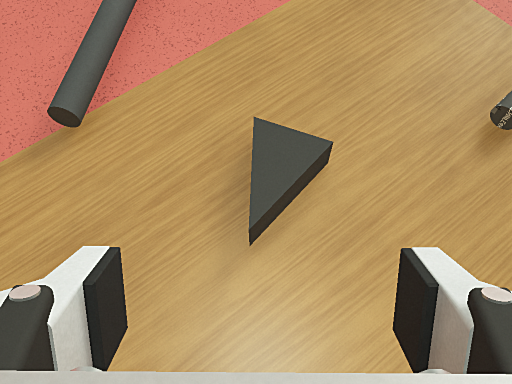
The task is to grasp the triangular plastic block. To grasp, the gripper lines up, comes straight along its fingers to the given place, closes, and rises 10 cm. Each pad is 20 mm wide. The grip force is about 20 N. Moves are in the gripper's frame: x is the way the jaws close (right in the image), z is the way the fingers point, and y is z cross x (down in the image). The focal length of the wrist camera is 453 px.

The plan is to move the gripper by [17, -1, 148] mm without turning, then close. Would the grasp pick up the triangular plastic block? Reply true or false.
true

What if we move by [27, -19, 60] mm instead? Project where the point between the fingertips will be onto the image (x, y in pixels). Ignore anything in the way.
[340, 148]

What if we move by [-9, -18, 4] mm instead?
[217, 203]

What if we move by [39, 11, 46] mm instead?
[381, 249]
